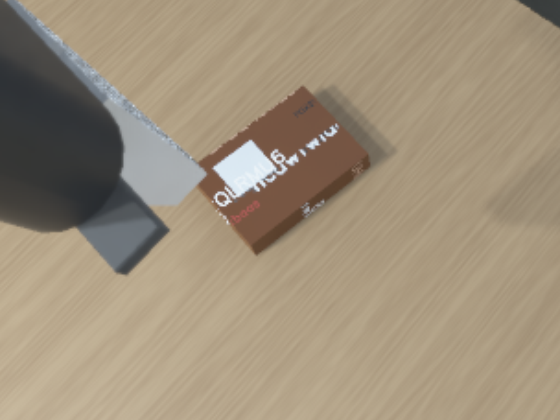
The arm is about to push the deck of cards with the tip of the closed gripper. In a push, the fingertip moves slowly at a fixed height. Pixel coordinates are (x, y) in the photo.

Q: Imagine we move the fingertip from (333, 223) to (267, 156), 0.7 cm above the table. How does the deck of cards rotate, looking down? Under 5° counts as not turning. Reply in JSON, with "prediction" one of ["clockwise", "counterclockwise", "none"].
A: {"prediction": "none"}
